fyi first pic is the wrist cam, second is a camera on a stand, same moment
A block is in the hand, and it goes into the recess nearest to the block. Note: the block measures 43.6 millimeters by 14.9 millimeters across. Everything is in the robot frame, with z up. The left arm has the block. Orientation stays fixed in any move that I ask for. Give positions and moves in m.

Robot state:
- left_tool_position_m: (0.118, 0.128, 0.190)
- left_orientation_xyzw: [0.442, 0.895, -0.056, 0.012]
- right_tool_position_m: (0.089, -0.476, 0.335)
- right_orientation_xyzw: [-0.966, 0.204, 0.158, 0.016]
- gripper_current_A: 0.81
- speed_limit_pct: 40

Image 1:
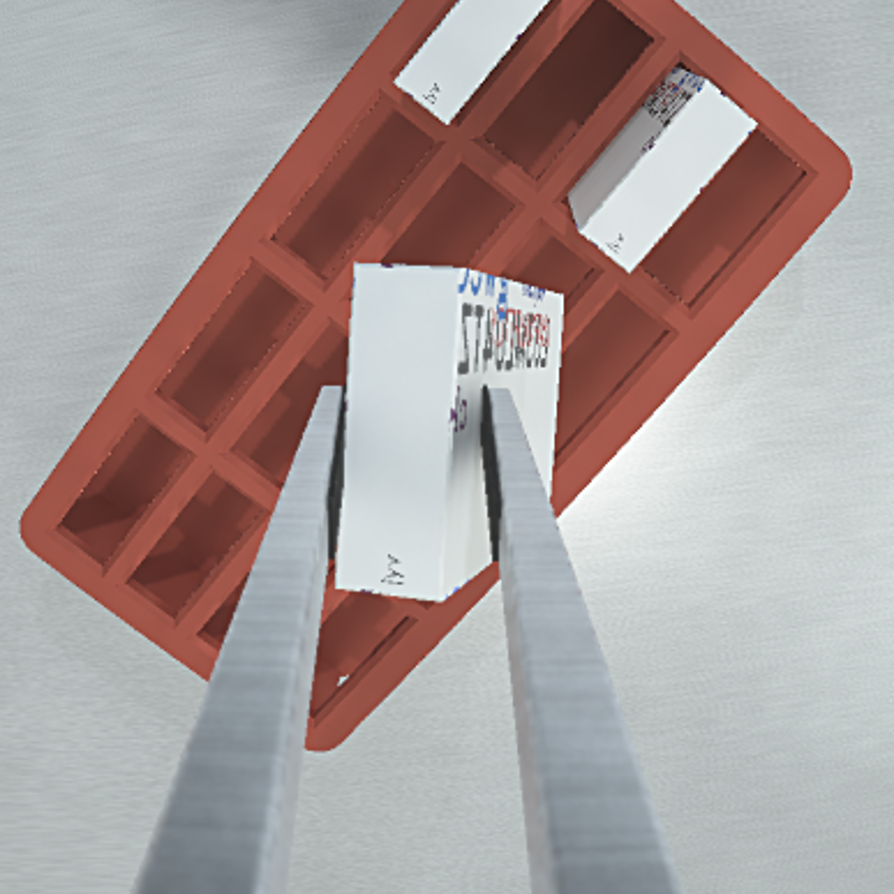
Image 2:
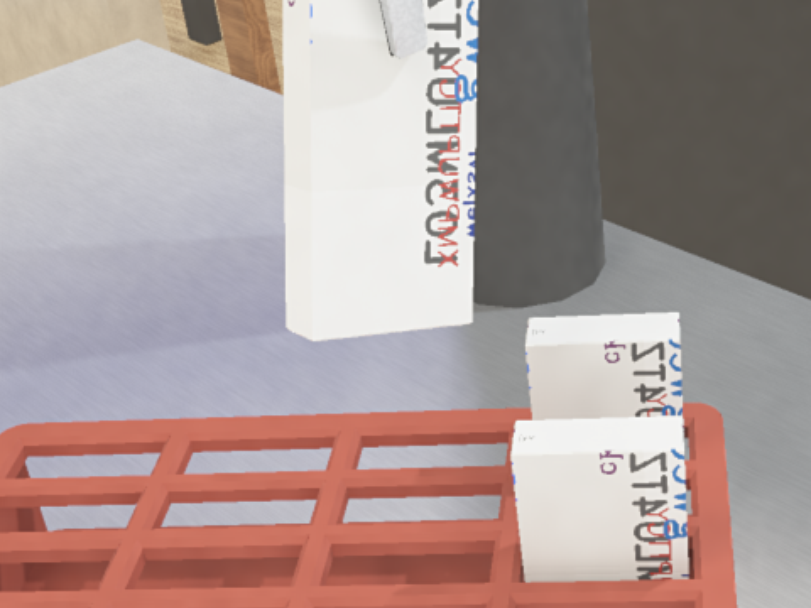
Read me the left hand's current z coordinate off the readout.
0.190
